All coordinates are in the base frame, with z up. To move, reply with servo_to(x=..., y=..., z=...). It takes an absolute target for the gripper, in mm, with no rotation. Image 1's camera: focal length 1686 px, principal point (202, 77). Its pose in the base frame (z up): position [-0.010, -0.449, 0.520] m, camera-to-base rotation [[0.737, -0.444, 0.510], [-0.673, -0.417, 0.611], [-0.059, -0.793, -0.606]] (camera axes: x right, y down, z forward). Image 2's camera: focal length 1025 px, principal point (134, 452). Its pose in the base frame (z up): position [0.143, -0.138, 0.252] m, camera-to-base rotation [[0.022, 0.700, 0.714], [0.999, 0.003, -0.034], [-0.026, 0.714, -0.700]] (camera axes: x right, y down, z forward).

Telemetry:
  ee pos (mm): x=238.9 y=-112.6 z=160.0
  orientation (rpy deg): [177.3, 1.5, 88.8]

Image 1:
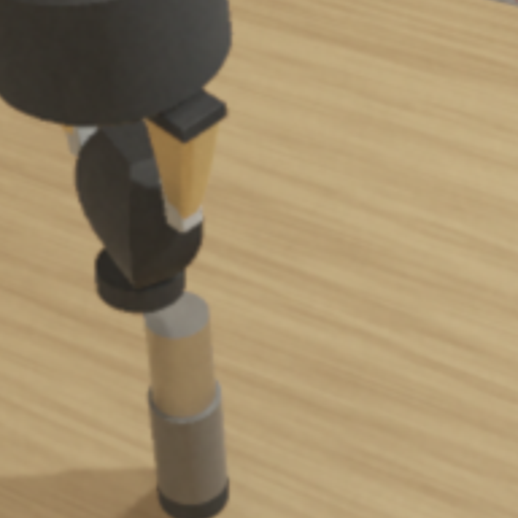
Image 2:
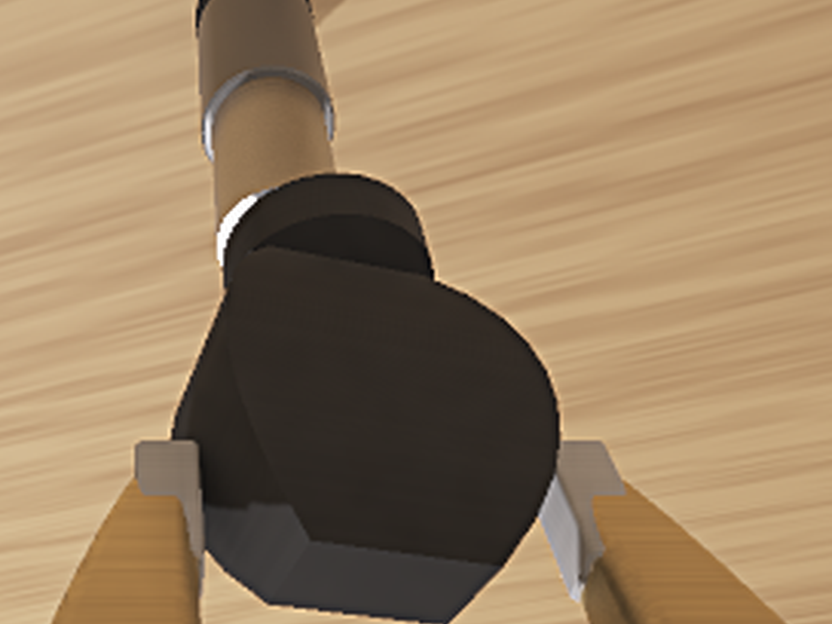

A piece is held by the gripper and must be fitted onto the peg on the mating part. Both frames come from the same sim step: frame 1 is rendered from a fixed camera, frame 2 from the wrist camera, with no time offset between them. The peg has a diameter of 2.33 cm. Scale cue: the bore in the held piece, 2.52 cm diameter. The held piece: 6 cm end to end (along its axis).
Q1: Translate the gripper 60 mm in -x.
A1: servo_to(x=178.9, y=-112.6, z=160.0)
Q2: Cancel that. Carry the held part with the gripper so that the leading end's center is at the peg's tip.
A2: servo_to(x=250.2, y=-116.1, z=140.3)
